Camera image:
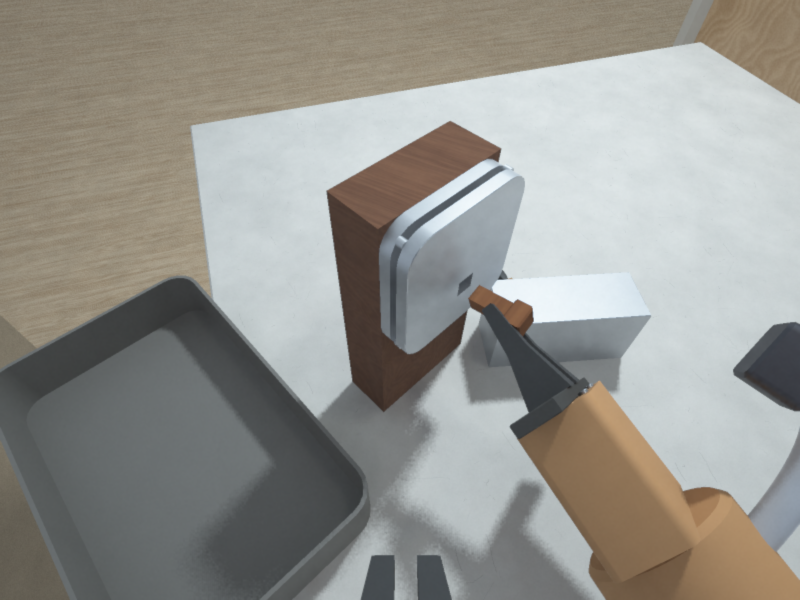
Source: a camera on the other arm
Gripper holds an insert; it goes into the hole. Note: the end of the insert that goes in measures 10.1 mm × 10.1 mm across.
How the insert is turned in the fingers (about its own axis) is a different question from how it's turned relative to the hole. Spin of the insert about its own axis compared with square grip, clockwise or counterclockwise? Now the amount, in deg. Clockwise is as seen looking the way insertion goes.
27° clockwise

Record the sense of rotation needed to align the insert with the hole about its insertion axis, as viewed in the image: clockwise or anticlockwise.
clockwise

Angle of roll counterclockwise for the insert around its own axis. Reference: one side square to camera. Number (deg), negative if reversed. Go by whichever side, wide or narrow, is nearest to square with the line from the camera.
-24

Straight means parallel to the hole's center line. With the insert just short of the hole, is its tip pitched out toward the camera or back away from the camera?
Back away from the camera

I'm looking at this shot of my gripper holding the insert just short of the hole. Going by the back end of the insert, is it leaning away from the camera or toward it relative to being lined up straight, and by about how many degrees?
Toward the camera, 6°

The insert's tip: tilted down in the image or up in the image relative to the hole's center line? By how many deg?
7° down

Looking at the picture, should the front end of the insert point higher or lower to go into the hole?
higher
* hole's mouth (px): (465, 284)
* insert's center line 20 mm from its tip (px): (506, 313)
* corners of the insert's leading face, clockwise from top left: (479, 284), (481, 294), (470, 308), (468, 298)
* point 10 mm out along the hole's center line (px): (478, 294)
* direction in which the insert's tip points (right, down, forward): [-0.73, -0.44, 0.53]

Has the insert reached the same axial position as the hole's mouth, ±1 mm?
no
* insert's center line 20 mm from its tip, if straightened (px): (504, 318)
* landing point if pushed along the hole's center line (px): (462, 287)
